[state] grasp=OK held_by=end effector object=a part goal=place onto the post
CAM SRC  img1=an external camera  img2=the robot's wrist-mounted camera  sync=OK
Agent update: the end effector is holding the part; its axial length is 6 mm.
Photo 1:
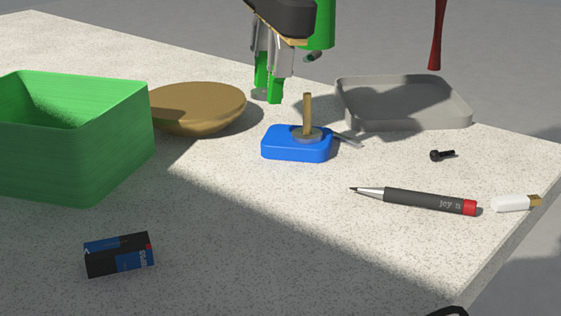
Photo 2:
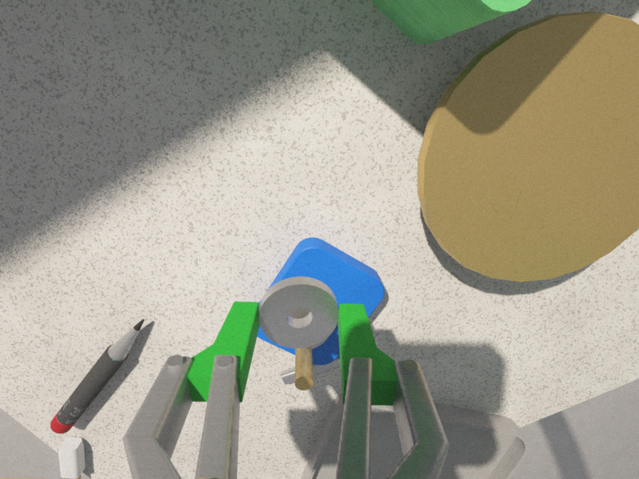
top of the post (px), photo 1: [307, 93]
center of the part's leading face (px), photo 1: [266, 97]
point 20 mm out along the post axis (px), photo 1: [307, 73]
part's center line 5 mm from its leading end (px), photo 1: [267, 91]
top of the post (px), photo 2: [303, 383]
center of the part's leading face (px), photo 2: [298, 308]
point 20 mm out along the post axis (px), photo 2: [304, 420]
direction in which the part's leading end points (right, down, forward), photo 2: [-0.11, -0.45, 0.89]
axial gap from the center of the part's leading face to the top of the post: 3 mm
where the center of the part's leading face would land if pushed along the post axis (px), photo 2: [298, 305]
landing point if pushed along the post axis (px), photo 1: [266, 99]
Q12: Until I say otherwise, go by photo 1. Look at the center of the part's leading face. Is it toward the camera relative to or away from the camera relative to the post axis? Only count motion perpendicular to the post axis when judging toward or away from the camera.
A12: toward
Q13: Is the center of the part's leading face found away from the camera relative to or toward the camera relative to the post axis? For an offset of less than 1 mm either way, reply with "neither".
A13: toward
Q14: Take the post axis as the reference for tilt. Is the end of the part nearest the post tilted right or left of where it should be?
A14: left
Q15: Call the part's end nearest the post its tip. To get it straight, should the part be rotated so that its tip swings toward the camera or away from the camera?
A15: Away from the camera
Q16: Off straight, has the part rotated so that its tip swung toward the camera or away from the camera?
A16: Toward the camera
